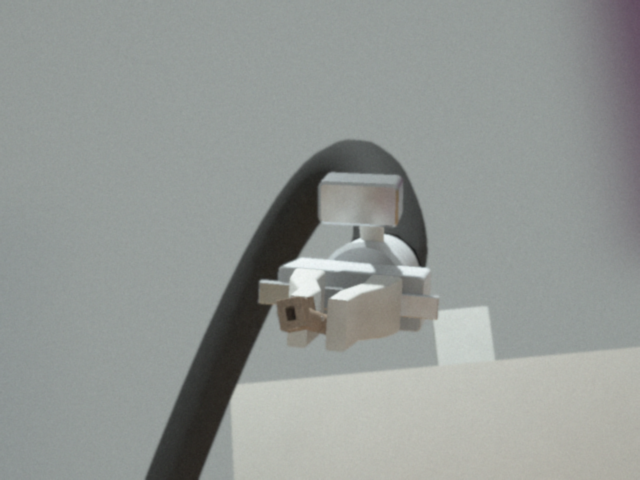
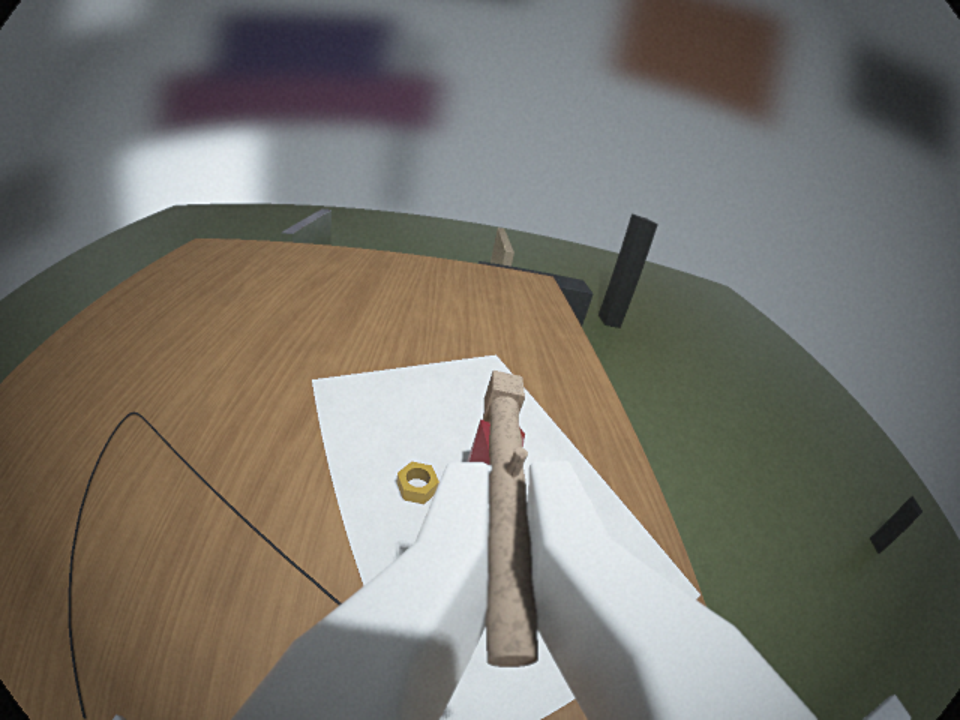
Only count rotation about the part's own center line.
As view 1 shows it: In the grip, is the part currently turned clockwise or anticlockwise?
Anticlockwise

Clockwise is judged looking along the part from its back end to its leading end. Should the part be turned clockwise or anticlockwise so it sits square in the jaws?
Anticlockwise

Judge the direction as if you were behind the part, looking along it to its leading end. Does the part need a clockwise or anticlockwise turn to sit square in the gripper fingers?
Anticlockwise

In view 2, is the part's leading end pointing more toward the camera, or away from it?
Away

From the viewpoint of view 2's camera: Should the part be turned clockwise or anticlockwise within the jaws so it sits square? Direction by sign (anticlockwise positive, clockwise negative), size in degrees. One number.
16
